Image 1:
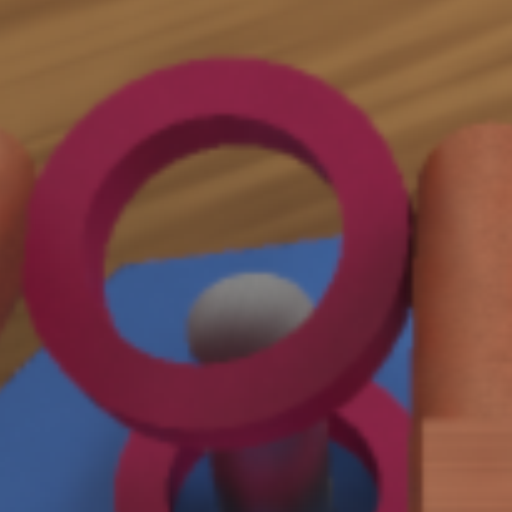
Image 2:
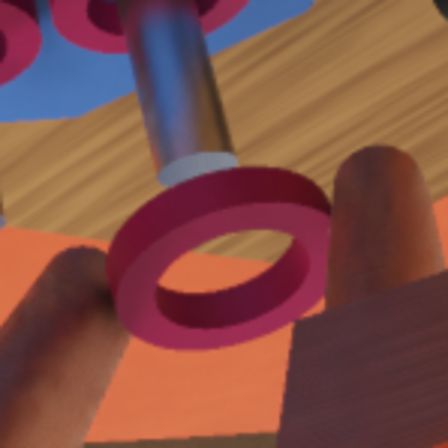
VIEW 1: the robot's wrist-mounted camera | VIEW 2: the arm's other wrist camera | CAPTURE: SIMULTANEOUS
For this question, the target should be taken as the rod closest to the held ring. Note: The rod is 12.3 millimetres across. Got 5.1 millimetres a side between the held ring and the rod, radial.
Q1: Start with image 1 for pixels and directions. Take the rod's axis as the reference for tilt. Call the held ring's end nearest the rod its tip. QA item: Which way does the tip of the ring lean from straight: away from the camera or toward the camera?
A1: The tip leans 14° away from the camera.

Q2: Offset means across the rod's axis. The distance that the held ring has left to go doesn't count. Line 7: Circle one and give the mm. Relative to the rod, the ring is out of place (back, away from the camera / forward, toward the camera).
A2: Forward, toward the camera, 2 mm

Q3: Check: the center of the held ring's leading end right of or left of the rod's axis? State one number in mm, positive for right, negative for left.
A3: -1

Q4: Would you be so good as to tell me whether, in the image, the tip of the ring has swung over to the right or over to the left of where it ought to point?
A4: It has swung 10° over to the right.

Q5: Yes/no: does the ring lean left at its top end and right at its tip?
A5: yes
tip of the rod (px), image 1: [252, 327]
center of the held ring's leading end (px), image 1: [228, 264]
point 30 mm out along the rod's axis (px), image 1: [226, 120]
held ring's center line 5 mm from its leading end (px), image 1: [215, 244]
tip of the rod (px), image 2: [197, 170]
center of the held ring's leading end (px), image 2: [220, 244]
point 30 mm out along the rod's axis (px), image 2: [247, 361]
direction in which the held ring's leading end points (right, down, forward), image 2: [-0.34, -0.67, 0.67]
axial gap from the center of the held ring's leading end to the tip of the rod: 13 mm
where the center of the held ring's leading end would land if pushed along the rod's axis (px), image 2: [199, 163]
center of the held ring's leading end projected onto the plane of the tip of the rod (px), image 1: [239, 346]

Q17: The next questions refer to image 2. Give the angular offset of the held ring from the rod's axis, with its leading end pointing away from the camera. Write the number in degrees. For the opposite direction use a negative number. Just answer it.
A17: +17

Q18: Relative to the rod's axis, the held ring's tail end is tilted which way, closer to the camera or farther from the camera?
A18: closer

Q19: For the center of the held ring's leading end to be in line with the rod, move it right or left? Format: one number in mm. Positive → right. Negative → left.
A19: 0
